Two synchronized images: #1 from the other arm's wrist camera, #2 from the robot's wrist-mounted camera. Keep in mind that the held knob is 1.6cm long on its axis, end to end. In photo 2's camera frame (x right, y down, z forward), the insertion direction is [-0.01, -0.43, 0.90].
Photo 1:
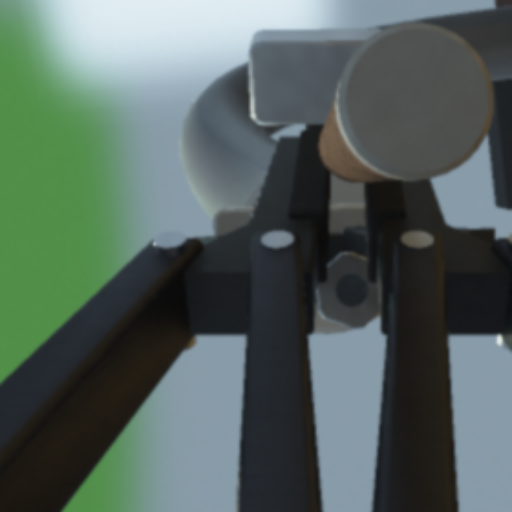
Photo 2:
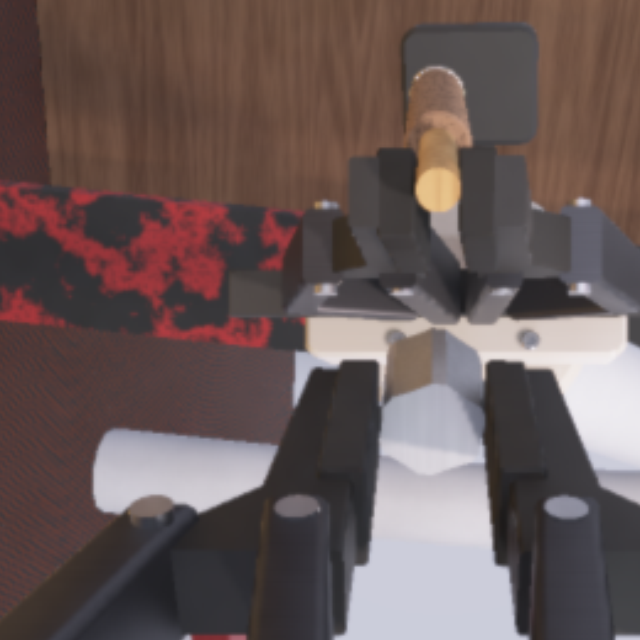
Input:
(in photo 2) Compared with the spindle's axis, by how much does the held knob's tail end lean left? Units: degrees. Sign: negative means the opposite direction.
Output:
0

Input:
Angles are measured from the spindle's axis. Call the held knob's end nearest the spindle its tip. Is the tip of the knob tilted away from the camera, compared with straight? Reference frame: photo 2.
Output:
No

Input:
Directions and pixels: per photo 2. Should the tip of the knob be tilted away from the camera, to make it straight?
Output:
Yes

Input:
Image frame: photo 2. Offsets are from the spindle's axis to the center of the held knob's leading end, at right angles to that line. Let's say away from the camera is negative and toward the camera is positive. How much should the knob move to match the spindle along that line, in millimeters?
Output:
+28.0 mm

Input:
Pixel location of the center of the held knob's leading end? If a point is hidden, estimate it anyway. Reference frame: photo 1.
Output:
[351, 290]

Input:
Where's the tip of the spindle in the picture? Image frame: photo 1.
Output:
[344, 154]

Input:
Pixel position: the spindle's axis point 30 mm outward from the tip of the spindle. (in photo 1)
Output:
[337, 160]

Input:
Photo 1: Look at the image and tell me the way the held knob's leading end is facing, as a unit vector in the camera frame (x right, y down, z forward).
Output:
[0.06, -0.18, -0.98]

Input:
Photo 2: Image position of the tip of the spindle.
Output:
[438, 190]

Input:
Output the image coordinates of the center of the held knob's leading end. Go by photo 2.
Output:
[432, 371]

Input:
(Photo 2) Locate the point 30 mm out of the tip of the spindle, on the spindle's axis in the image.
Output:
[439, 247]

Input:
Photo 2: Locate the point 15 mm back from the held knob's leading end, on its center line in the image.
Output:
[432, 425]

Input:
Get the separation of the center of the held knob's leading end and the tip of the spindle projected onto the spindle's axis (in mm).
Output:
1.3 mm

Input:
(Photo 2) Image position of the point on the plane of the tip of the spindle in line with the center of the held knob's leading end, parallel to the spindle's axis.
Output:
[432, 368]

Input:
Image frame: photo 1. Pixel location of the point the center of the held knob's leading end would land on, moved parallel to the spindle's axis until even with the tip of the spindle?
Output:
[352, 291]

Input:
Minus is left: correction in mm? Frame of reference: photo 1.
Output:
-1.7 mm
